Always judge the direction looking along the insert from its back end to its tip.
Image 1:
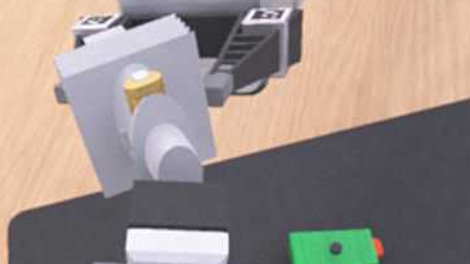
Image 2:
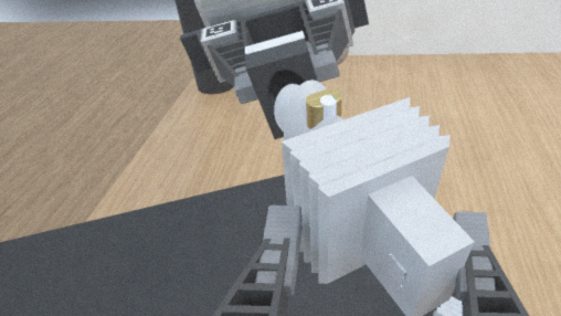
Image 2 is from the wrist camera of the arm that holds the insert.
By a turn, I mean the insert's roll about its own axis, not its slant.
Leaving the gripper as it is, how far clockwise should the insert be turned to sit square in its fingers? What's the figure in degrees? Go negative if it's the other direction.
-5

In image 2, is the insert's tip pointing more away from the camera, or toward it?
away
